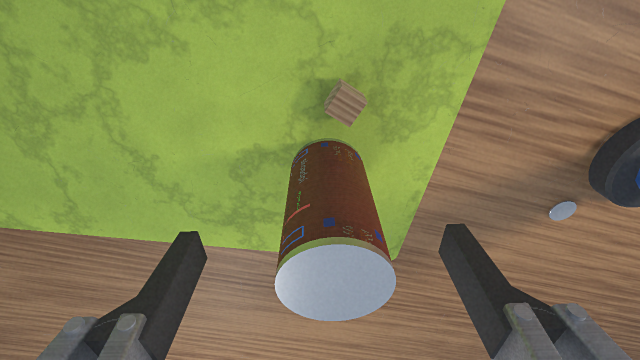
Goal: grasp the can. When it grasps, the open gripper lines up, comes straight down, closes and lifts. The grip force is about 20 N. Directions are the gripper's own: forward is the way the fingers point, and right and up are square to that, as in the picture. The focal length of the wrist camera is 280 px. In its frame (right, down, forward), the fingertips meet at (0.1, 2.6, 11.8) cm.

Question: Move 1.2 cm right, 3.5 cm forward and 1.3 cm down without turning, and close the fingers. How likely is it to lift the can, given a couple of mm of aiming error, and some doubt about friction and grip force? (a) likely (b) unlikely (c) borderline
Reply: b

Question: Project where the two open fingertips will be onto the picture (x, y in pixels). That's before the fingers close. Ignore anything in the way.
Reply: (251, 214) and (433, 209)

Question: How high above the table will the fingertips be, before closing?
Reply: 9.8 cm

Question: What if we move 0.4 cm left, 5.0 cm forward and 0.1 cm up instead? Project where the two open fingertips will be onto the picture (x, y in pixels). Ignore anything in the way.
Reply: (225, 180) and (402, 175)

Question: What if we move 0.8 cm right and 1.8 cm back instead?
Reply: (208, 281) and (483, 274)
